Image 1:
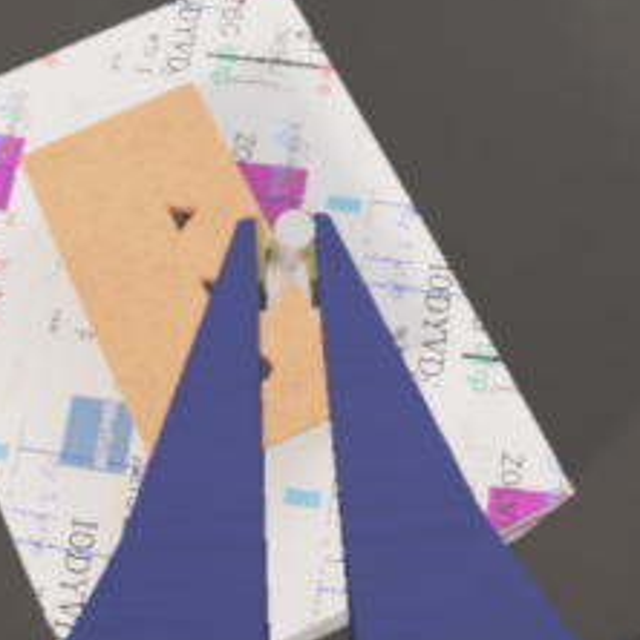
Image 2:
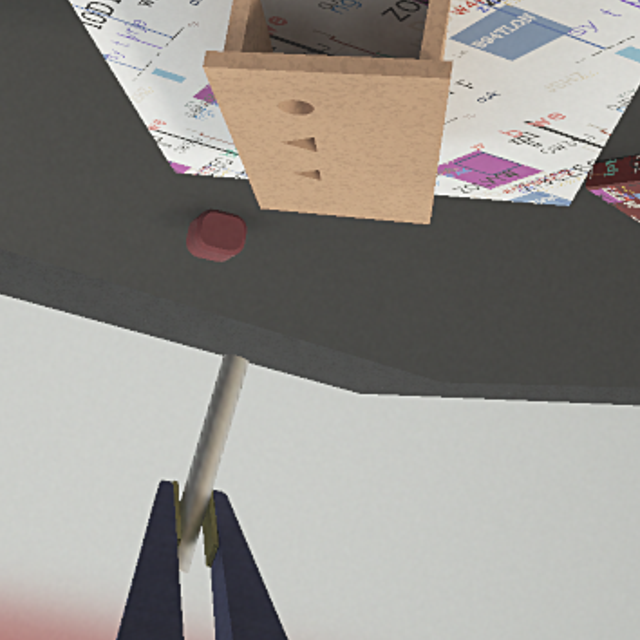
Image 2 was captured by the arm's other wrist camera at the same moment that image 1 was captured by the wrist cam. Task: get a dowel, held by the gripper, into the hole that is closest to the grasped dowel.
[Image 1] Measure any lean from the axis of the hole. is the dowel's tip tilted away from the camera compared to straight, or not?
yes

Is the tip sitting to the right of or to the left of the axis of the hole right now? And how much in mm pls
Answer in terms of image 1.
2.8 mm right

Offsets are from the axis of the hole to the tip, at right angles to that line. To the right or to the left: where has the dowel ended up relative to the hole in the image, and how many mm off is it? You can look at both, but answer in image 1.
To the right, 2.8 mm

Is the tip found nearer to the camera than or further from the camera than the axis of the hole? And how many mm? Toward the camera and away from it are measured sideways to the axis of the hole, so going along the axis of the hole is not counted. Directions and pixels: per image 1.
3.3 mm nearer

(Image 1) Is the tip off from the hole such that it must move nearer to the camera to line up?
No

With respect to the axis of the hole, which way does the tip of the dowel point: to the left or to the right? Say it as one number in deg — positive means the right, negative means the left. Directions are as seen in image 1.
-7

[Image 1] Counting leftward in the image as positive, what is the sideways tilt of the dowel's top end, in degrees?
-7°
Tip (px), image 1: [263, 297]
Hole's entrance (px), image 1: [256, 367]
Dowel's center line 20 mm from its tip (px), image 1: [279, 262]
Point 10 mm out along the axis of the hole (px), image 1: [253, 350]
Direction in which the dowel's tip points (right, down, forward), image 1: [-0.12, 0.24, 0.96]
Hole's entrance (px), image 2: [296, 107]
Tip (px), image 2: [236, 359]
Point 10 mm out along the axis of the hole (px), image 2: [285, 163]
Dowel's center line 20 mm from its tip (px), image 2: [202, 474]
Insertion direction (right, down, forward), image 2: [0.19, -0.98, 0.07]
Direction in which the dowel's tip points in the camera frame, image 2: [0.30, -0.93, 0.21]
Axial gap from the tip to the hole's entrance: 44.9 mm
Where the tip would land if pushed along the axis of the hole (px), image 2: [283, 97]
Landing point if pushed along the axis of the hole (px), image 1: [274, 382]

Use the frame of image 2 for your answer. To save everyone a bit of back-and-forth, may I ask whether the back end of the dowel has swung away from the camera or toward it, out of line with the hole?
Toward

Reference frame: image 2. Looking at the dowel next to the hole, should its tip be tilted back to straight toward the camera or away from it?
Its tip should be tilted back toward the camera.
